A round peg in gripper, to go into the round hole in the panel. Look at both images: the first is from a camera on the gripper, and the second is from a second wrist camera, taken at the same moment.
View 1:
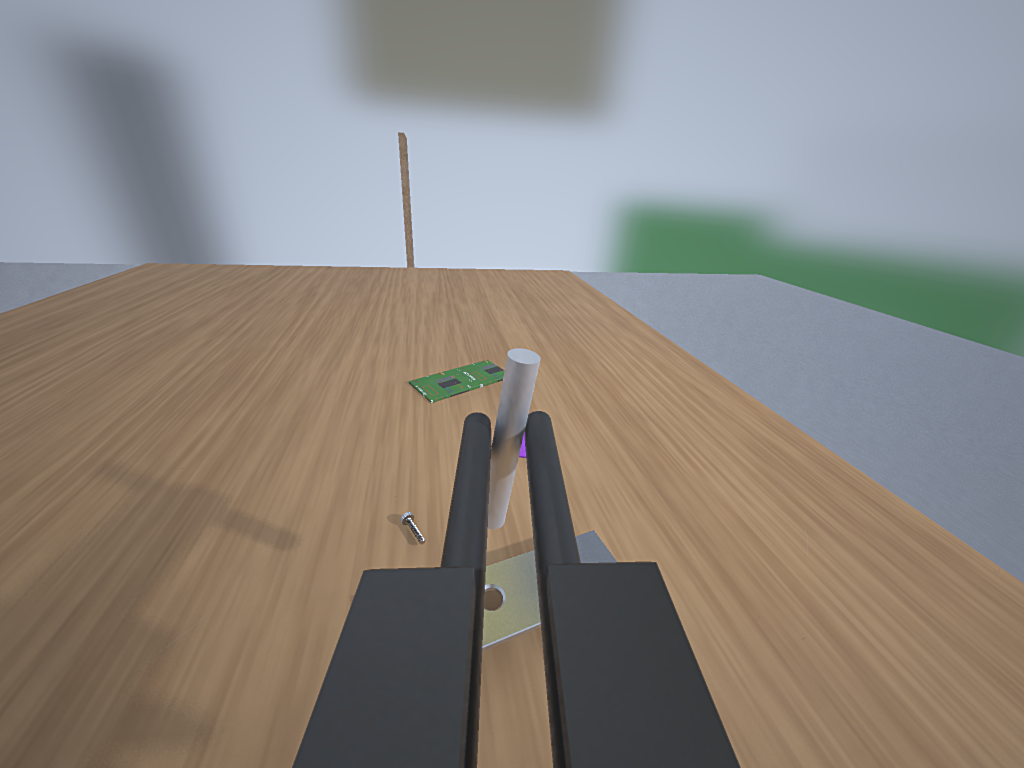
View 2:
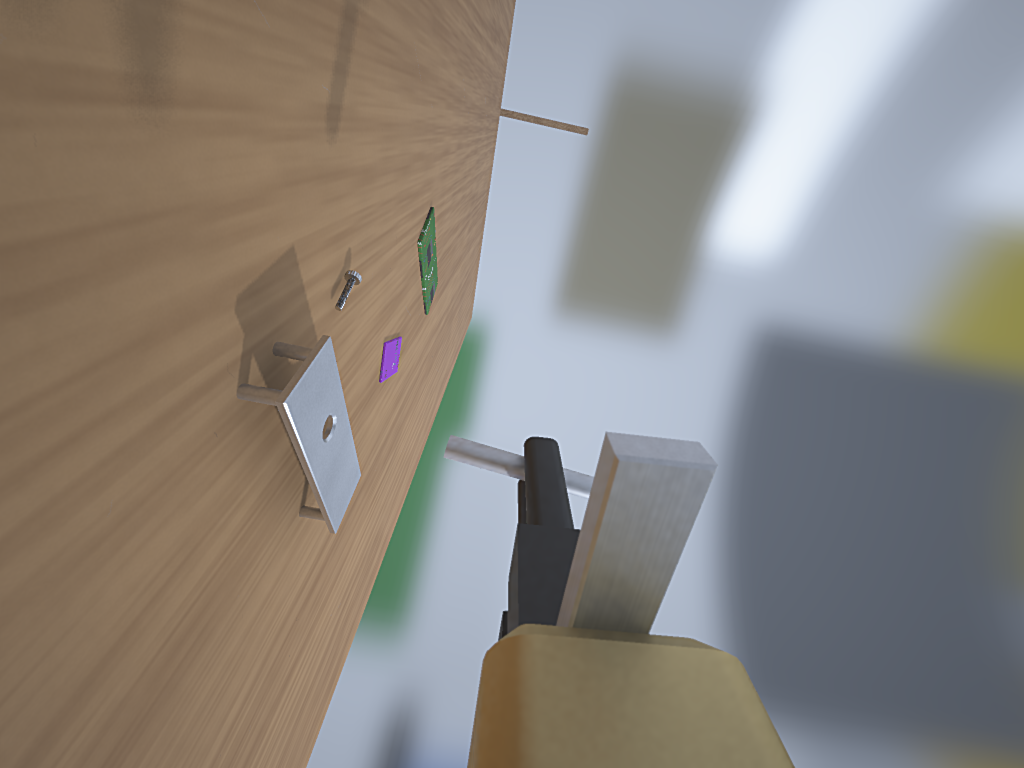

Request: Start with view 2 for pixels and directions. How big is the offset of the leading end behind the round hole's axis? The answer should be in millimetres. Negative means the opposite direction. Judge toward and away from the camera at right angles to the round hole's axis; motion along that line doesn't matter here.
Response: -0.8
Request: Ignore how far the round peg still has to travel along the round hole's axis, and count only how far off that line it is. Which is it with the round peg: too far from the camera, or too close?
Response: Too close to the camera, 0.8 mm.
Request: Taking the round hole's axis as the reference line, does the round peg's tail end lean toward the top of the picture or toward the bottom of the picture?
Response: down
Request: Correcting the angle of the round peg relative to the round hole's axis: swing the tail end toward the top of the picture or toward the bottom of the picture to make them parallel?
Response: up
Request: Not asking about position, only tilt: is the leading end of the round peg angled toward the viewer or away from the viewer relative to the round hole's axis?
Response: toward
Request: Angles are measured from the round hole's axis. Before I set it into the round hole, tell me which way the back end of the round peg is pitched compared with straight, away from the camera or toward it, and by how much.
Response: Away from the camera by 1.5°
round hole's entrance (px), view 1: [491, 597]
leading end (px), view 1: [492, 518]
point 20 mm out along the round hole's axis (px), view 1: [493, 565]
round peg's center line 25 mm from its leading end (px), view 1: [502, 466]
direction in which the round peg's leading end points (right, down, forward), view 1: [-0.16, 0.85, 0.50]
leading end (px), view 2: [447, 446]
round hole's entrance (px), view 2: [329, 427]
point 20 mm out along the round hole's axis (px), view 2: [381, 437]
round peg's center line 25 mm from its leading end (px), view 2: [509, 464]
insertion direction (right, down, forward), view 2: [-0.98, -0.19, -0.05]
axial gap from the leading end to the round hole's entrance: 45.4 mm
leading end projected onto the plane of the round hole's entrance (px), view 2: [329, 424]
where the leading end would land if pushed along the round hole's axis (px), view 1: [488, 597]
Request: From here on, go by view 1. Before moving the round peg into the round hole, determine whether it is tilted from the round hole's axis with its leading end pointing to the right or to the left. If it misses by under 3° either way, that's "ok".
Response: left
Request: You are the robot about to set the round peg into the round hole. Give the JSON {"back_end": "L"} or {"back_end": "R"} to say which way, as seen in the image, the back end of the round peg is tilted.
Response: {"back_end": "R"}
